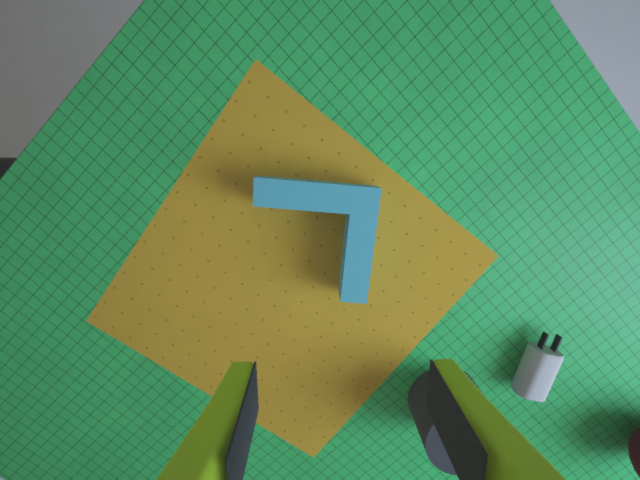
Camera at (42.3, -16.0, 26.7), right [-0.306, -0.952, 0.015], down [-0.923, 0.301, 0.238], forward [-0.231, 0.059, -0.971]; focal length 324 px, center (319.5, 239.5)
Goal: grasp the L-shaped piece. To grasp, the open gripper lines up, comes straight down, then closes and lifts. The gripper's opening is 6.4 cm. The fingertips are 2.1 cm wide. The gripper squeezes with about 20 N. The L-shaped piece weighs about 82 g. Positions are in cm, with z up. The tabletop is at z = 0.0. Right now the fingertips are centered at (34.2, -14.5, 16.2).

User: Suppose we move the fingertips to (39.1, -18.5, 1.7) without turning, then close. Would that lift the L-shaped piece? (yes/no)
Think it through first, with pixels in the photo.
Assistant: Open fingertips: (316, 191) and (399, 191)
Their height above the table: 1.7 cm
Way in: a finger hits the L-shaped piece at (316, 182).
Answer: no
